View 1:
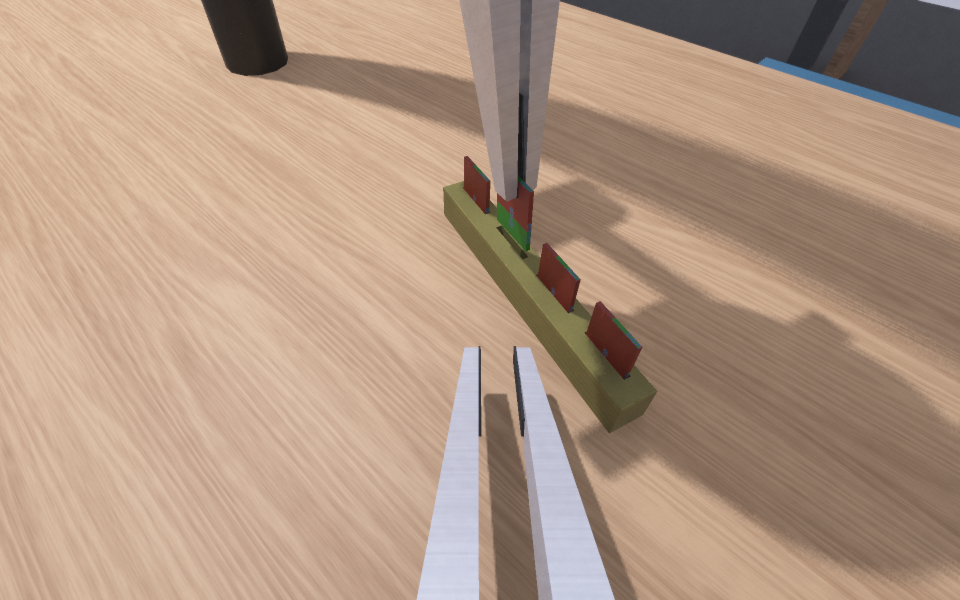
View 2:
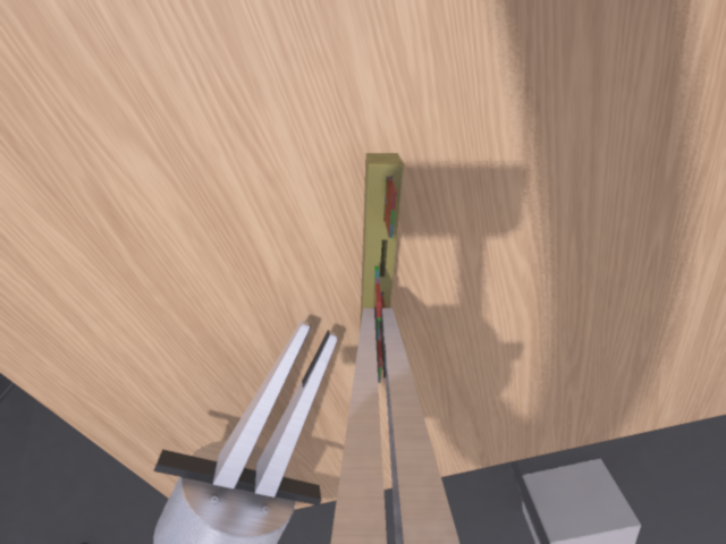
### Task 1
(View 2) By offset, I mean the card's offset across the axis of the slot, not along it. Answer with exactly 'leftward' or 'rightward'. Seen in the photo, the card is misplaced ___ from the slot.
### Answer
leftward

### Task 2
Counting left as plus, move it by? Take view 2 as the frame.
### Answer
-6.7 mm

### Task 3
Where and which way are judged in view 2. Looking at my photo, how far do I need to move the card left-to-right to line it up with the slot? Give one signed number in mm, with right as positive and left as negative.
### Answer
+6.7 mm

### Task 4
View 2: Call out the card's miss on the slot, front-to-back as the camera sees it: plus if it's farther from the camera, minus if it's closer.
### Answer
+6.6 mm

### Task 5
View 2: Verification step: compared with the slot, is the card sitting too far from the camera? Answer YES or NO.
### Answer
YES

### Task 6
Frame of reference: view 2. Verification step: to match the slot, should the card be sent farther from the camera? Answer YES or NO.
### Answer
NO

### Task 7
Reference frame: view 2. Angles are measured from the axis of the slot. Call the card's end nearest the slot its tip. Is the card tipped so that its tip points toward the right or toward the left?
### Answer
Its tip points toward the right.

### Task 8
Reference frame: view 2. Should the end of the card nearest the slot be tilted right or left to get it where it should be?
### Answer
left

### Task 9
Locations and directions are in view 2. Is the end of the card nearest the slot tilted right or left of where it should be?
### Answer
right
